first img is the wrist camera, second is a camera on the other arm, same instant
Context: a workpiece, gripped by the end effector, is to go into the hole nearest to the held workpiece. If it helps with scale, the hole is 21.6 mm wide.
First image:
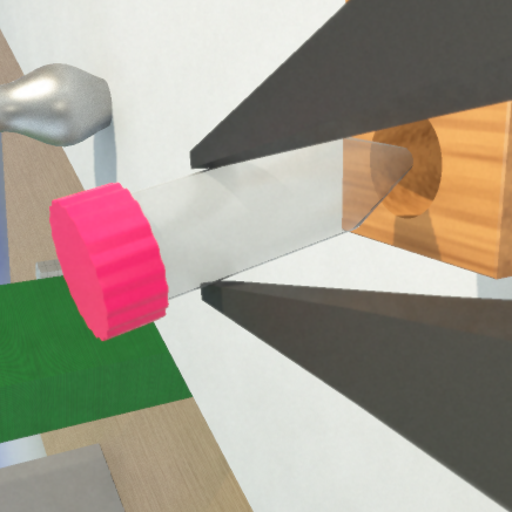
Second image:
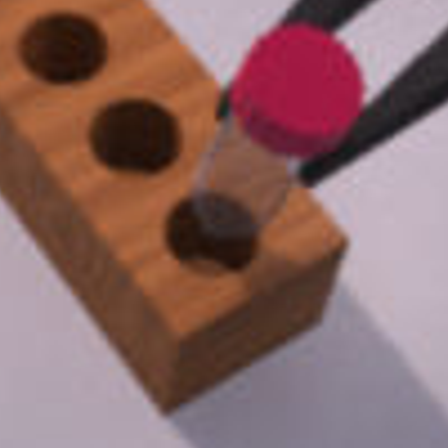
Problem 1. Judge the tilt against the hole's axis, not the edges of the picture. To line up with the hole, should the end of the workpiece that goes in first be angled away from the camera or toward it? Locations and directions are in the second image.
toward
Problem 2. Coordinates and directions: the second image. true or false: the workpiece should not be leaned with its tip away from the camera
true
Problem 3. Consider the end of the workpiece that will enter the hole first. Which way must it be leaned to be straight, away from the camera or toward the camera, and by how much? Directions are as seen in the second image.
Toward the camera, 5°
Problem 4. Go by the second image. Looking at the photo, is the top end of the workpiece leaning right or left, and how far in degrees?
Right, 9°
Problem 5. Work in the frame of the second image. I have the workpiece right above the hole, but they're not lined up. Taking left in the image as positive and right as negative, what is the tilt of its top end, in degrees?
-9°
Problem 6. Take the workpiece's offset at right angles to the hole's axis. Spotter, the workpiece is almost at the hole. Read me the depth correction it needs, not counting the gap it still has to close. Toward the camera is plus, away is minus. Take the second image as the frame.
+1.4 mm
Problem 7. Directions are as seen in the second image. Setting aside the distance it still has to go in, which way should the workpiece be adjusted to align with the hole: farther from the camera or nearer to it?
Nearer
